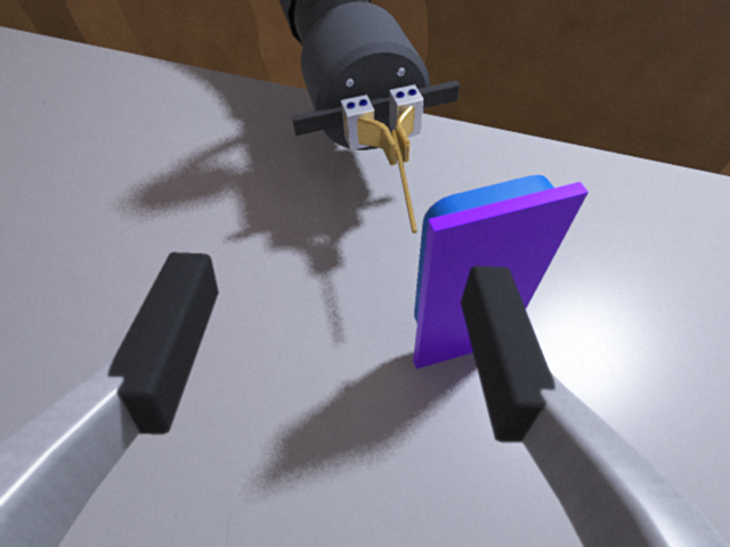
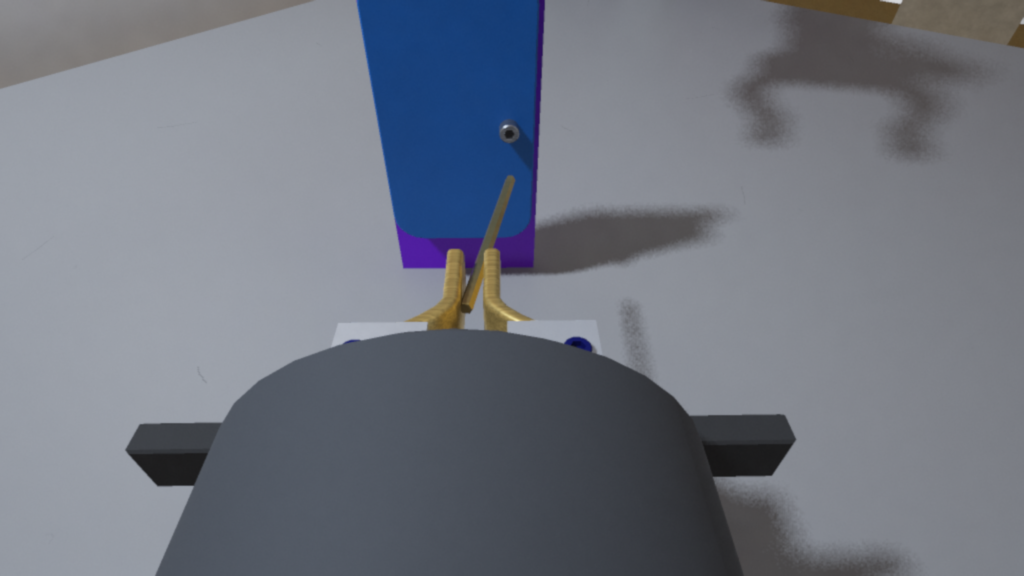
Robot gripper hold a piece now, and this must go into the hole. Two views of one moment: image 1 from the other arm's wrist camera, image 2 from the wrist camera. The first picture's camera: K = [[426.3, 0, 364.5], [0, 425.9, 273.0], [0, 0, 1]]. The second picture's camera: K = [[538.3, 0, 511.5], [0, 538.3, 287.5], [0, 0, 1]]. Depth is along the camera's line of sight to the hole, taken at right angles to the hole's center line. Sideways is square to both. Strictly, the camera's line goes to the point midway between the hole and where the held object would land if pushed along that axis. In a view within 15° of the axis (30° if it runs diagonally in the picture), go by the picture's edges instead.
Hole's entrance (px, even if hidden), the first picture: (431, 263)
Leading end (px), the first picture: (414, 232)
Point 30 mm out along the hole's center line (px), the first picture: (411, 220)
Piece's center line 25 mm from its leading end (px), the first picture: (407, 195)
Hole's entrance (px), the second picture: (509, 134)
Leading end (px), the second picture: (510, 179)
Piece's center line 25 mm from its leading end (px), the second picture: (499, 212)
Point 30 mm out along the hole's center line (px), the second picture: (511, 179)
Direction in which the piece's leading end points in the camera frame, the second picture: [0.13, -0.55, 0.82]
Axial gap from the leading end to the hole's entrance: 24 mm
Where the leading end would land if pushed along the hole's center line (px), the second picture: (509, 143)
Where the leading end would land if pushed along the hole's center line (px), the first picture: (430, 267)

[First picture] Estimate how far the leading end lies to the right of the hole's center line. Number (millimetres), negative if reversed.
-1

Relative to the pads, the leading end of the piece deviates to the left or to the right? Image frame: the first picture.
Left

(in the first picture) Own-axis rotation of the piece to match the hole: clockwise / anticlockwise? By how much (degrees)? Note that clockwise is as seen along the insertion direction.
Hard to tell from this view: probably between 16.0° clockwise and 12.0° anticlockwise. I'd look again from closer, or from another side.

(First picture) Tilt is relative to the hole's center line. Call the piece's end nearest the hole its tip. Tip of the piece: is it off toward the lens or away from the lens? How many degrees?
Away from the lens, 6.0°

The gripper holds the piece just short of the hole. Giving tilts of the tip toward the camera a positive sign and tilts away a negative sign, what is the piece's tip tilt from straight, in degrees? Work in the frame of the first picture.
-6.0°

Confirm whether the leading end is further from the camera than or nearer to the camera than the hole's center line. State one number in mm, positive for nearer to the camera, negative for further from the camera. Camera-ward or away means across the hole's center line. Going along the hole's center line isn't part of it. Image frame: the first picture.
-3

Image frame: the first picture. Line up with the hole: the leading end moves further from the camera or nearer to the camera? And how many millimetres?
3 mm nearer

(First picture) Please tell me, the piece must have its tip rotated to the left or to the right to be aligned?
To the right.

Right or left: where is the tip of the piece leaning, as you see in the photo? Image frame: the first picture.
left

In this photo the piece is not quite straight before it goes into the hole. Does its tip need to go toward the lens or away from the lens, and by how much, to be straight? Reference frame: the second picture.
Toward the lens, 9.5°

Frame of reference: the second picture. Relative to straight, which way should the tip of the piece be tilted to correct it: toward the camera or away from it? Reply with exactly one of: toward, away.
toward

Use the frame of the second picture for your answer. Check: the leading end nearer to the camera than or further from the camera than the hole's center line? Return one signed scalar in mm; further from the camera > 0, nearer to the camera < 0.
3

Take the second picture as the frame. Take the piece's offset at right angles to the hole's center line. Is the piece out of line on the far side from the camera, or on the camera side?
On the far side from the camera, 3 mm.
